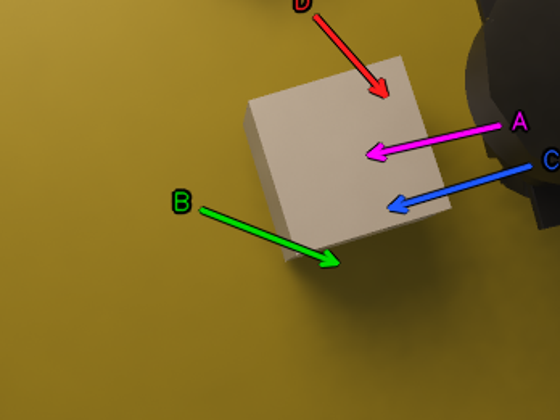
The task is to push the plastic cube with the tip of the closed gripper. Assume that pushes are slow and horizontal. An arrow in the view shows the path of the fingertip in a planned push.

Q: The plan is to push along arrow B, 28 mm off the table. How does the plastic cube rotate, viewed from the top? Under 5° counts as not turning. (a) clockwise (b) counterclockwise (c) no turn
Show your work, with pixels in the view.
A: The push goes from [202, 210] to [336, 263].
In the view, it goes mostly right.
The center of mass is at [340, 163].
The push's line passes below the center of mass.
Pushing right, below the center of mass, turns it counterclockwise.
Answer: b
